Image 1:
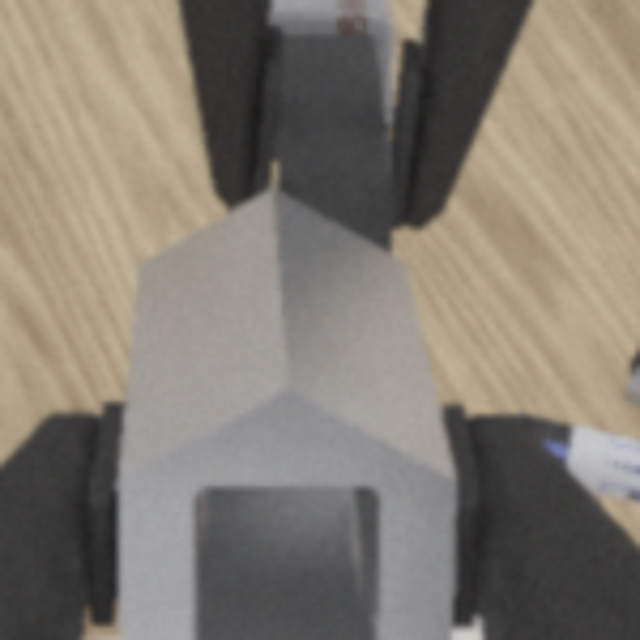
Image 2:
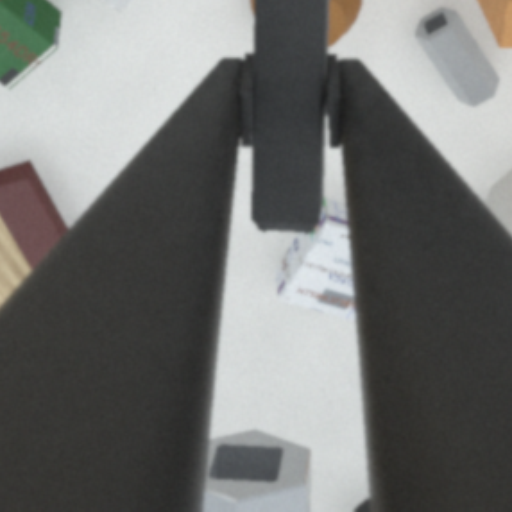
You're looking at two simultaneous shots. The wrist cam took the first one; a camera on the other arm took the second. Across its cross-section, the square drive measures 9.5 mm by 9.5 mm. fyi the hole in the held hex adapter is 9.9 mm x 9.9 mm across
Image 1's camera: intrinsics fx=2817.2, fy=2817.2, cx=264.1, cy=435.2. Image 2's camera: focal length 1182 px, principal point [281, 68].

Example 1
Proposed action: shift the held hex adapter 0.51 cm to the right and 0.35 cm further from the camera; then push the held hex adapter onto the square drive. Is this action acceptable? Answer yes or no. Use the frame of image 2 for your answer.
No. Swing the held hex adapter's tail end 2° further from the camera, pivoting on its leading end. Then make that move, and push it straight on.
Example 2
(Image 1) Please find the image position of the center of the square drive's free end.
[334, 235]
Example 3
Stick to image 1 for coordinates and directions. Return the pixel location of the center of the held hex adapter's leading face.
[272, 335]
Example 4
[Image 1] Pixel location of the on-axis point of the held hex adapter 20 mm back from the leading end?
[278, 434]
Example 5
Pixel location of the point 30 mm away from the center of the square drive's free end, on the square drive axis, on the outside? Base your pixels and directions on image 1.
[340, 365]
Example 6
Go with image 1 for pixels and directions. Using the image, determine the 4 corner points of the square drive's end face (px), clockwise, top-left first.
[285, 188], [383, 188], [382, 281], [285, 281]
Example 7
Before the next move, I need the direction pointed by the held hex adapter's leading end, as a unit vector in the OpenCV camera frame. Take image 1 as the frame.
[-0.02, -0.33, 0.94]
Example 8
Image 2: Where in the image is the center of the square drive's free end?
[287, 224]
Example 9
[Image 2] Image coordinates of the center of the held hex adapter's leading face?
[246, 462]
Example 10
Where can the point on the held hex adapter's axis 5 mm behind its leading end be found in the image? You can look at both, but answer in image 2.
[246, 494]
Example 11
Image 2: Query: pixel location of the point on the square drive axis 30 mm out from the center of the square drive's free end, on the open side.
[283, 418]
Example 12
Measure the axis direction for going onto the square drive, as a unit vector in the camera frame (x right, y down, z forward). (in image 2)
[0.02, -0.97, -0.23]
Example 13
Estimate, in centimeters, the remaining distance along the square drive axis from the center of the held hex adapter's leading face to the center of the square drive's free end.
3.51 cm
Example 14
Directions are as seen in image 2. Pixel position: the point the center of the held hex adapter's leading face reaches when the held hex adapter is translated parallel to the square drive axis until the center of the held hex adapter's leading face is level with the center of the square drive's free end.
[250, 233]
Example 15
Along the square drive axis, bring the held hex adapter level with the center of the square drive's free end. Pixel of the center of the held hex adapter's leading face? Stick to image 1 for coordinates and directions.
[274, 186]
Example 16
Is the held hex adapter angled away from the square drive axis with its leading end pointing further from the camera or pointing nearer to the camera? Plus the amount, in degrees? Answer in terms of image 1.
2° further
